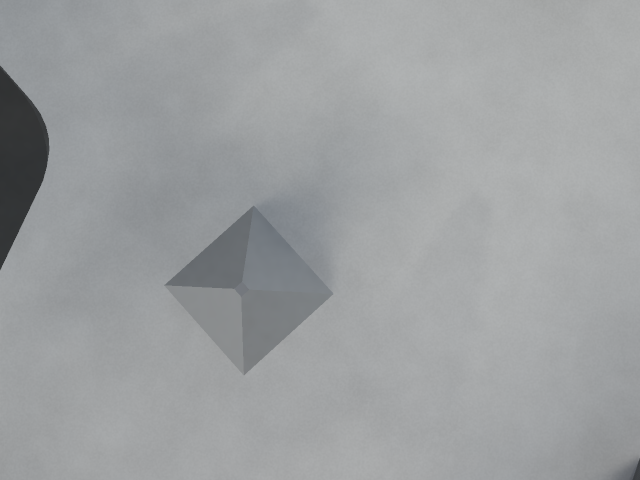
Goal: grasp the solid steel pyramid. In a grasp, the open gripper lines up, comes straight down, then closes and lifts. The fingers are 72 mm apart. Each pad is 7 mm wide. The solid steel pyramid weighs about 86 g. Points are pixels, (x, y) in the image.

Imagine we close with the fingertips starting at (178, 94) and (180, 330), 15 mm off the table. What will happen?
The fingers miss it, and close on air.
